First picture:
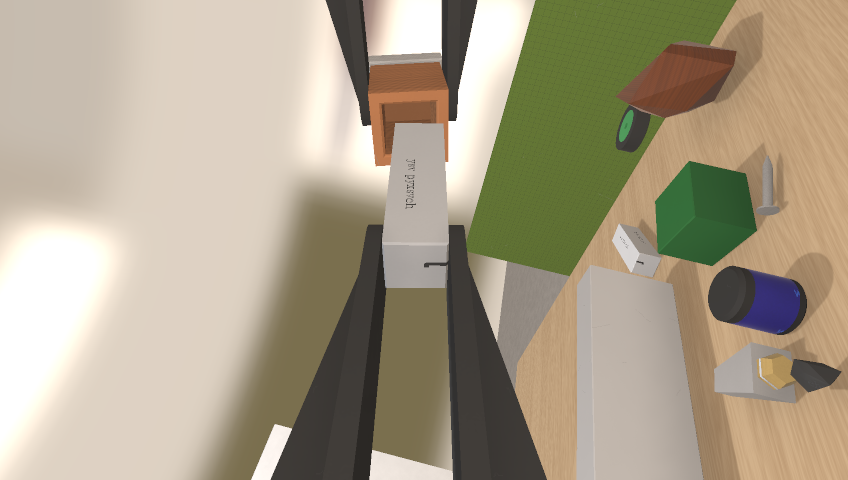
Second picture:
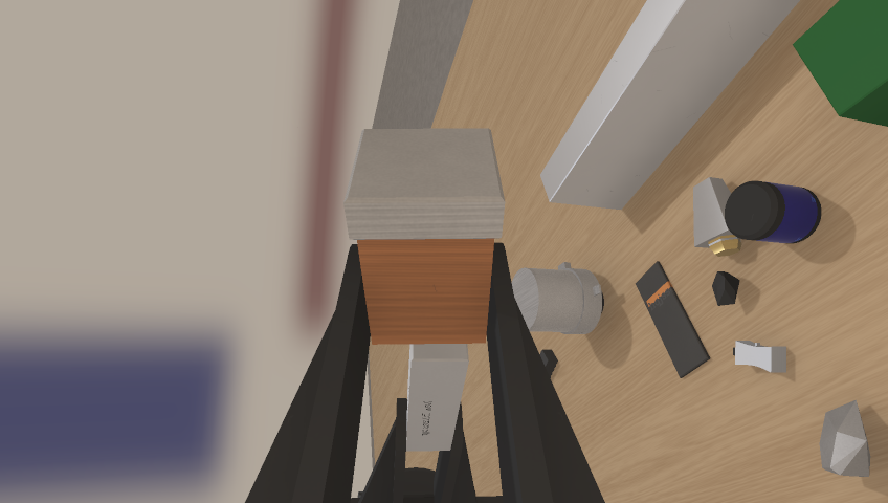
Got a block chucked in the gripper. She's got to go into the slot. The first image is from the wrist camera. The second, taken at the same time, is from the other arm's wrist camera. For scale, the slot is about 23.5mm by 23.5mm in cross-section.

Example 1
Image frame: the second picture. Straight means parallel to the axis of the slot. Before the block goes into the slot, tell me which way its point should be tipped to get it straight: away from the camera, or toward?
Away
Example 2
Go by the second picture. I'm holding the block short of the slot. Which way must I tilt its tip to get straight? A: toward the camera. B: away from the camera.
B
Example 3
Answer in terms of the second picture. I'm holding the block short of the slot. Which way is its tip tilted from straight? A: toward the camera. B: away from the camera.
A
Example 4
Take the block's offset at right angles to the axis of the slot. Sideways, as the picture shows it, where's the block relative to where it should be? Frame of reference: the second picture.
Too far right
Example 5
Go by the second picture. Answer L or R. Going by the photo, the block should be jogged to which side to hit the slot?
L
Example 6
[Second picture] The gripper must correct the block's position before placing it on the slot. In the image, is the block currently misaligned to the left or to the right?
To the right
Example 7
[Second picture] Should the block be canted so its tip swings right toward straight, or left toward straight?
Left
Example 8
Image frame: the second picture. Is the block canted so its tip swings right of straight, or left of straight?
Right
